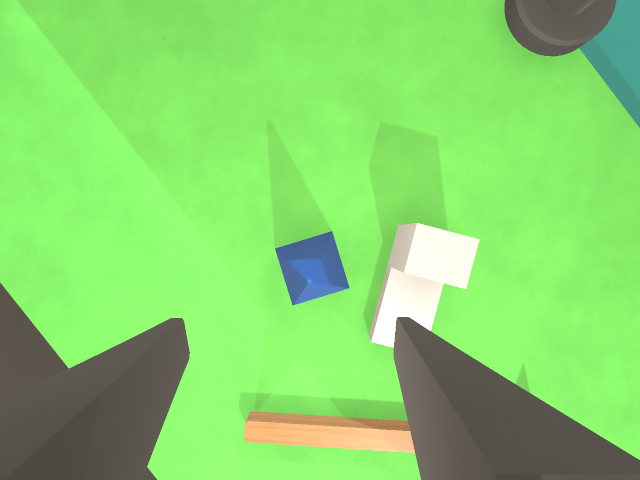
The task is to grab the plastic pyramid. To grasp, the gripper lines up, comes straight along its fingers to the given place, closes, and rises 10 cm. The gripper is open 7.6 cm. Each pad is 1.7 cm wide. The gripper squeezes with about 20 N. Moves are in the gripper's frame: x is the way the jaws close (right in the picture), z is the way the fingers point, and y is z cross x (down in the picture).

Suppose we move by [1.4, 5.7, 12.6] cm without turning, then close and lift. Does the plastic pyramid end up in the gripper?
No

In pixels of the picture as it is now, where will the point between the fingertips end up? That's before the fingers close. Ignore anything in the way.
[324, 294]

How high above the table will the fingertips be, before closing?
5.3 cm

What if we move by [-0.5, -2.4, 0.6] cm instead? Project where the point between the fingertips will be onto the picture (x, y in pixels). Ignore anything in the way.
[275, 269]

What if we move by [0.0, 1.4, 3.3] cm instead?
[297, 316]

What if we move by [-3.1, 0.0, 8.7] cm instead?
[251, 246]

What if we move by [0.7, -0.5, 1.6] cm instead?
[311, 300]

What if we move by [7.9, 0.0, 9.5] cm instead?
[427, 241]

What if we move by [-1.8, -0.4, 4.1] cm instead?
[260, 276]

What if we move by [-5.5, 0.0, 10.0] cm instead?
[218, 239]

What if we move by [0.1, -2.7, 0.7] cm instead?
[293, 262]
